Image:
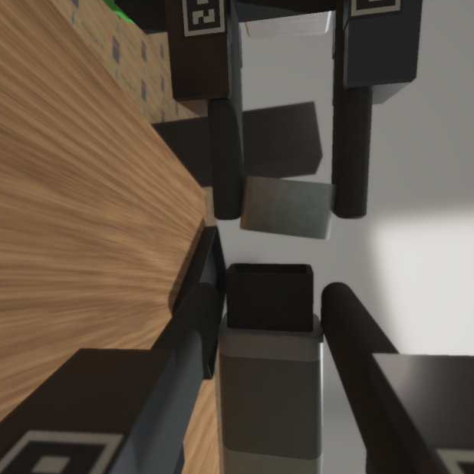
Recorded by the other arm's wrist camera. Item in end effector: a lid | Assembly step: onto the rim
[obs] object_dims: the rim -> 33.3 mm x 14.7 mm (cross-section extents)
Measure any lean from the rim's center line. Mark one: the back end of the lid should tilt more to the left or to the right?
left
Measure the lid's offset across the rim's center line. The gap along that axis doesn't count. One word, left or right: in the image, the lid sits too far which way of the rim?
right
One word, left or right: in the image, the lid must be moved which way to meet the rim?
left
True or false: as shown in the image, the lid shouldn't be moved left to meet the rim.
False
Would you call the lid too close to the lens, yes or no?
No
